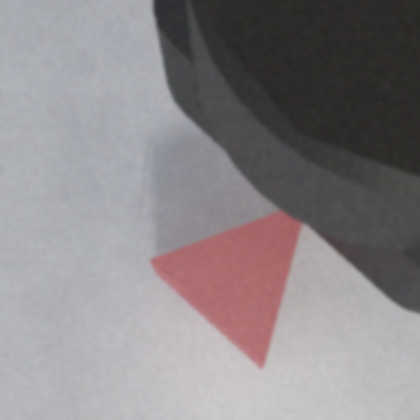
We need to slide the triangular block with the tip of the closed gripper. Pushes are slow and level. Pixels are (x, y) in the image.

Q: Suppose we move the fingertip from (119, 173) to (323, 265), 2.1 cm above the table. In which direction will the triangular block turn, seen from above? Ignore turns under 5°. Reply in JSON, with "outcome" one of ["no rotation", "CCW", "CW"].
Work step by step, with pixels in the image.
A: In the image, it goes mostly right.
The center of mass is at (240, 281).
The push's line passes above the center of mass.
Pushing right, above the center of mass, turns it clockwise.
Answer: {"outcome": "CW"}
